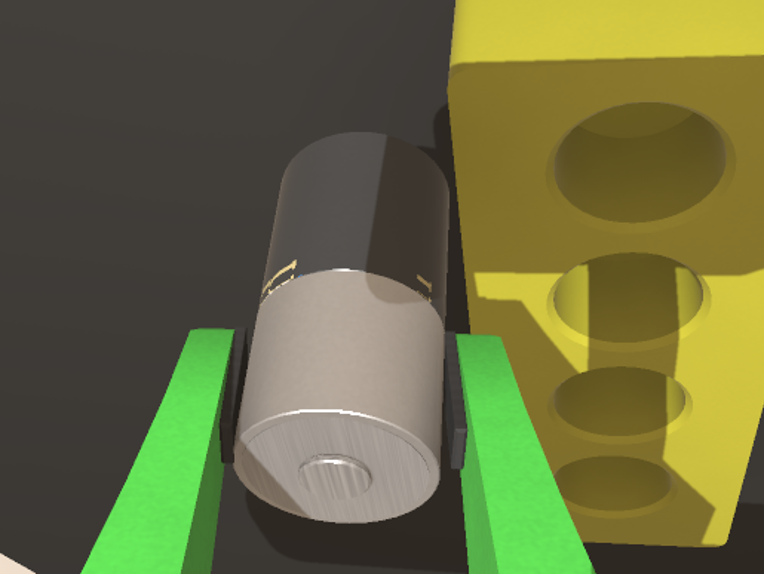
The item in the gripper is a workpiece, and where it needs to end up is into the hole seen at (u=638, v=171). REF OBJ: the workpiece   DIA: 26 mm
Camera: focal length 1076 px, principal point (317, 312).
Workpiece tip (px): (364, 195)
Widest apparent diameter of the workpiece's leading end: 168 px
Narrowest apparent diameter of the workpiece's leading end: 122 px
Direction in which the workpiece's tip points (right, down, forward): [0.10, -0.76, 0.64]
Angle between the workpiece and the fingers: 16 deg
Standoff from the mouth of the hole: 12 mm
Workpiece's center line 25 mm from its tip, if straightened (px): (345, 323)
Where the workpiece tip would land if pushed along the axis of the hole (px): (372, 142)

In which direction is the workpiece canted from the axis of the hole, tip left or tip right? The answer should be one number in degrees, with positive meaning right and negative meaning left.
-2

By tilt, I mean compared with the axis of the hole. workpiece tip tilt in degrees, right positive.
-2

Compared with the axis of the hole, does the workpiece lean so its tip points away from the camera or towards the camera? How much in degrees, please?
2 deg away

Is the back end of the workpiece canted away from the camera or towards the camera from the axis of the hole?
Towards

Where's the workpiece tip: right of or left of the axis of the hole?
Left

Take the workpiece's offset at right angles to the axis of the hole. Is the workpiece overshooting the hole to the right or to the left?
left

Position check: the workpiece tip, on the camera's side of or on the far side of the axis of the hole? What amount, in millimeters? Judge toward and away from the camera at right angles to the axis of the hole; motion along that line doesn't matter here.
5 mm to the camera's side

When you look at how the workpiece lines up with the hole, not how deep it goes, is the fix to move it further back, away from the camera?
Yes
